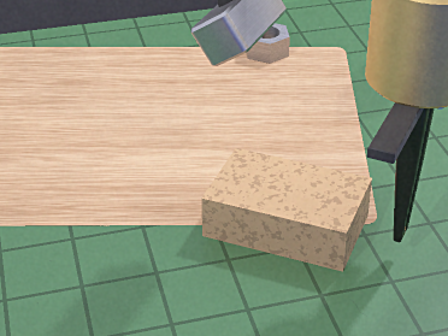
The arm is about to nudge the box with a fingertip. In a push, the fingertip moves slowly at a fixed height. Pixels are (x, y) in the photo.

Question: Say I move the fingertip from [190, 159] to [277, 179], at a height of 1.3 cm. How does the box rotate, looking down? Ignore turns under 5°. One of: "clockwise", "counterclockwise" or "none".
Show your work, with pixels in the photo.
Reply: In the photo, it goes mostly right.
The center of mass is at [287, 207].
The push's line passes above the center of mass.
Pushing right, above the center of mass, turns it clockwise.
Answer: clockwise
